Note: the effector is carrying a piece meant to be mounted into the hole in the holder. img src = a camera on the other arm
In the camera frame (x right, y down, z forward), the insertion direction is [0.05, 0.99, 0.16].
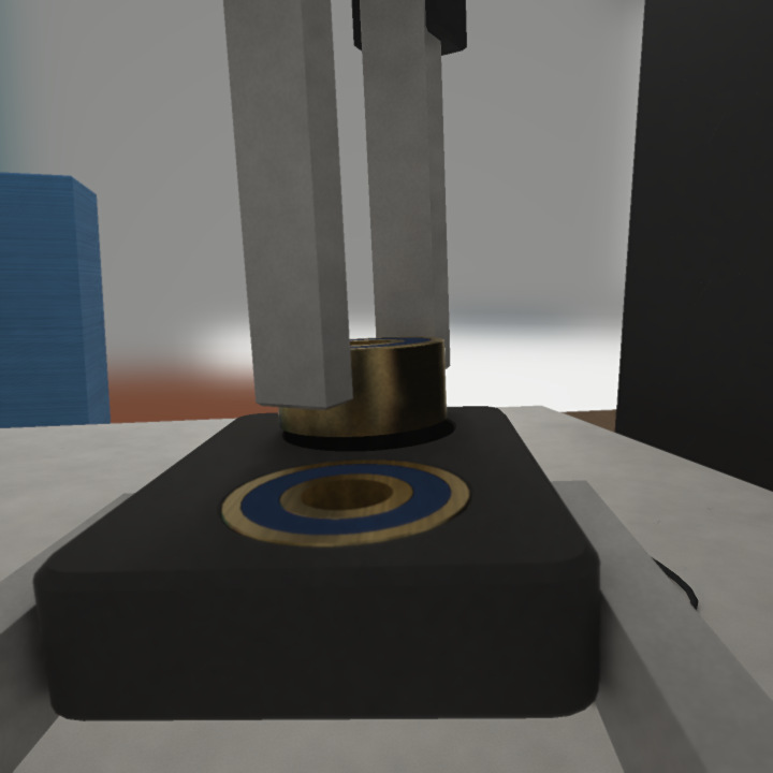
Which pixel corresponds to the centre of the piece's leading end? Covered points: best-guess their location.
(363, 418)
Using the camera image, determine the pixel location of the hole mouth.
(369, 428)
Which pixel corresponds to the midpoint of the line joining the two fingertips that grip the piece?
(367, 384)
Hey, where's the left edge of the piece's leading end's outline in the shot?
(280, 423)
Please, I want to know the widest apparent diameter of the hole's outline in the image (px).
170
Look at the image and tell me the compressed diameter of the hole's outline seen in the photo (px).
39
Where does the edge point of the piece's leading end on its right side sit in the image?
(446, 413)
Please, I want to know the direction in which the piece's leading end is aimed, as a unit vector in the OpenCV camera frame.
[0.05, 0.99, 0.13]
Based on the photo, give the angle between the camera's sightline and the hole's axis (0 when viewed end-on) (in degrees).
77
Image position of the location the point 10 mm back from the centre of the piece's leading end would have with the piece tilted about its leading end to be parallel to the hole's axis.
(361, 379)
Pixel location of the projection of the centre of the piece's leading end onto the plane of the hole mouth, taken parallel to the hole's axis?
(364, 426)
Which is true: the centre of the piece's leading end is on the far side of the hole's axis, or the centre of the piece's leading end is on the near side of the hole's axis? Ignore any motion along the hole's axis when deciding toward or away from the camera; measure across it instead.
Far side
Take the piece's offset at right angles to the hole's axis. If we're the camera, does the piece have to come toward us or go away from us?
toward us
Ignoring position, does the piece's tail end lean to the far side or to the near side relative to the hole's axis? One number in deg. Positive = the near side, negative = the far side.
-1
